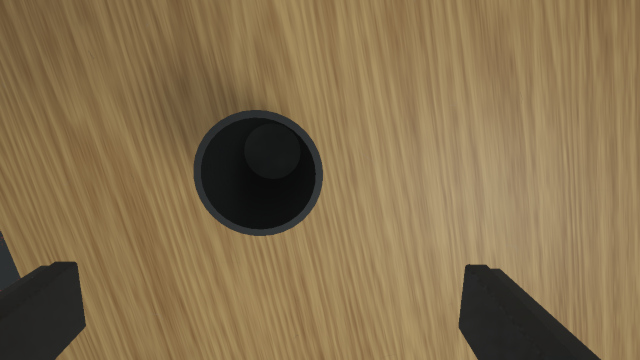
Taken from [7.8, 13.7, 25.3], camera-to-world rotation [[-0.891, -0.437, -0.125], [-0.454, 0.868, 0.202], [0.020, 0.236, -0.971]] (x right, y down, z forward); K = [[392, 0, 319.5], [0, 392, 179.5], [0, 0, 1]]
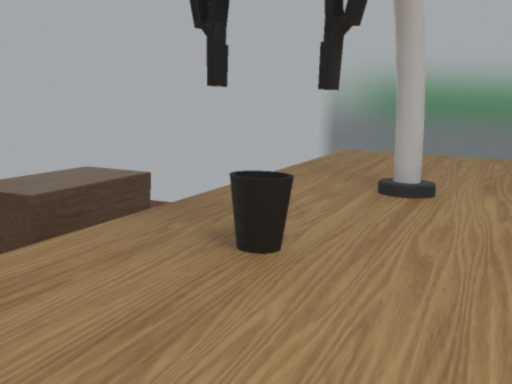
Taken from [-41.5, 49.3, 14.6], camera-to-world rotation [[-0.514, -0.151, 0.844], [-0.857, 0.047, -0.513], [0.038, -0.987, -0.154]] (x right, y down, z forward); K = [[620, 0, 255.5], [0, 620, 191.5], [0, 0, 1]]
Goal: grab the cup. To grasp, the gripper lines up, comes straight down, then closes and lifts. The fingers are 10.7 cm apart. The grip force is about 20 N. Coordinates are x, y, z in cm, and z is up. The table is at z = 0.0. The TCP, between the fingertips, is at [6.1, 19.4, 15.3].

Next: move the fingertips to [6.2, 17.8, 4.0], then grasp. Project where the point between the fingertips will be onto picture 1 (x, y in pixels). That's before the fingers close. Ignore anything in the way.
[302, 166]

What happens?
It's held firmly, and lifts cleanly.

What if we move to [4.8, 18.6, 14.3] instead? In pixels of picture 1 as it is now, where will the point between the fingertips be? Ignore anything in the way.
[325, 277]

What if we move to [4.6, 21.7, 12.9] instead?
[289, 330]
